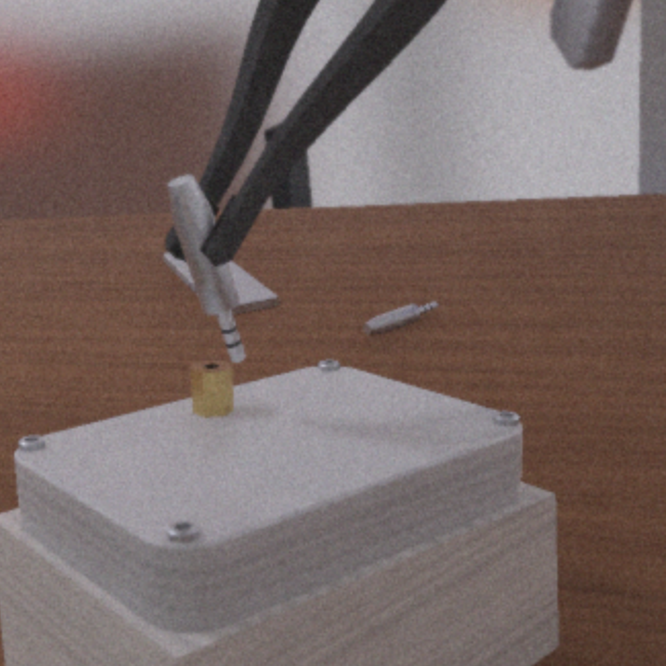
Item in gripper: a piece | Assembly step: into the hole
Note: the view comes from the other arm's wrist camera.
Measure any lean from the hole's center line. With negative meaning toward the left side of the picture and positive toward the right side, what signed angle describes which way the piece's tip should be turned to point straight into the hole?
-14°
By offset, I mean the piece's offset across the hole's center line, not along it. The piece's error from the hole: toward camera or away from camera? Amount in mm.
Toward camera, 6.9 mm.
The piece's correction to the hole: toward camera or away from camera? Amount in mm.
Away from camera, 6.9 mm.
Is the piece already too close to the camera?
Yes
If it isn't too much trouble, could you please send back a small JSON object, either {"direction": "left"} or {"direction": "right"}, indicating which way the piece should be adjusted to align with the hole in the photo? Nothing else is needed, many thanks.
{"direction": "left"}
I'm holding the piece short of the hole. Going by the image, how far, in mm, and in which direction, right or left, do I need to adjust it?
6.3 mm, left
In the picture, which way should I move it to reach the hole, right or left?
left
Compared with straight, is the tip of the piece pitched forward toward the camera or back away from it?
The tip is pitched back away from the camera.
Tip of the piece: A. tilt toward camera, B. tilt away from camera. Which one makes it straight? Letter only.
A
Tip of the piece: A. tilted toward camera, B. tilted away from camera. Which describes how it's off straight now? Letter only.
B
